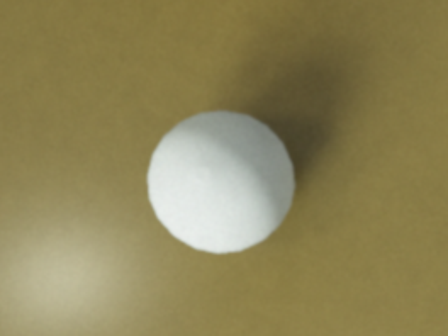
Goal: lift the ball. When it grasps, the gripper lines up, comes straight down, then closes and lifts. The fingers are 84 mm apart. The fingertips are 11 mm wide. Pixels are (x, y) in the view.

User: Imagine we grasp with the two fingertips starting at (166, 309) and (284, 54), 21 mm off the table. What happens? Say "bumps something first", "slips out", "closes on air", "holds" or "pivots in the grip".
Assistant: holds
